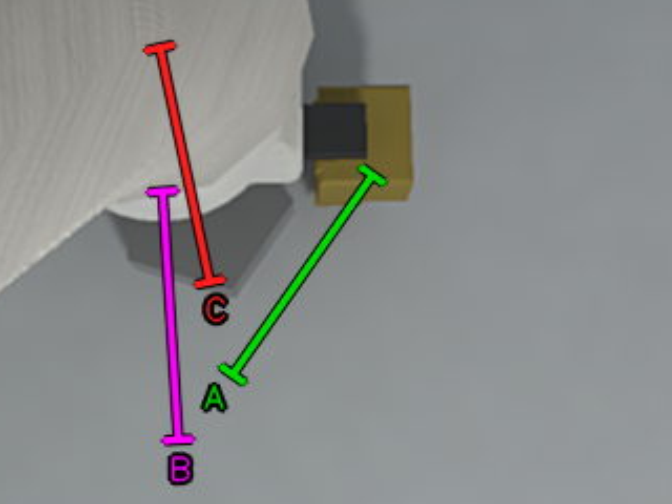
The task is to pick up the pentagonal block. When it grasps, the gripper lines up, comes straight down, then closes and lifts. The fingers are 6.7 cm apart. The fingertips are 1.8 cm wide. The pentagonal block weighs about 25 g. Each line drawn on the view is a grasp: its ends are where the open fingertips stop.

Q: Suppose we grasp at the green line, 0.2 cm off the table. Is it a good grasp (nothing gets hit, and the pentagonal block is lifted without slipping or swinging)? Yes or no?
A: No
